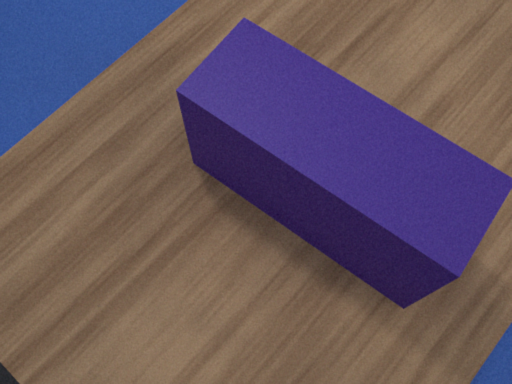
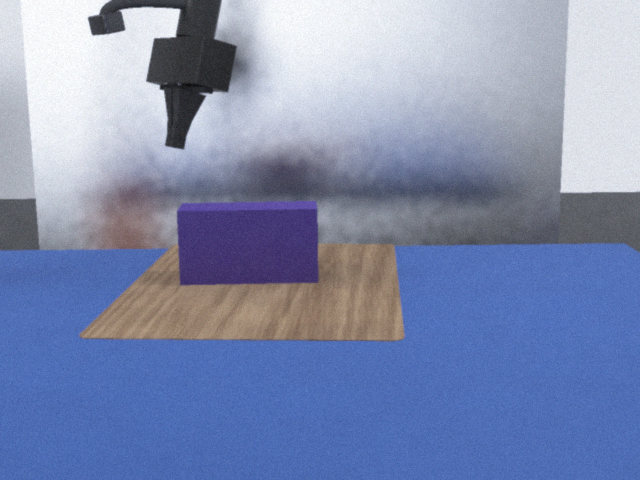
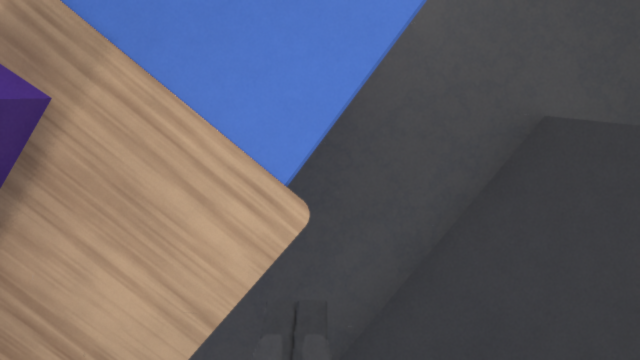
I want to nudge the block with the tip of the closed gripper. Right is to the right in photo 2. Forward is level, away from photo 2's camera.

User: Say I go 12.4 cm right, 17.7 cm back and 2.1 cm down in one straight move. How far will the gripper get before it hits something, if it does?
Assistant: All the way
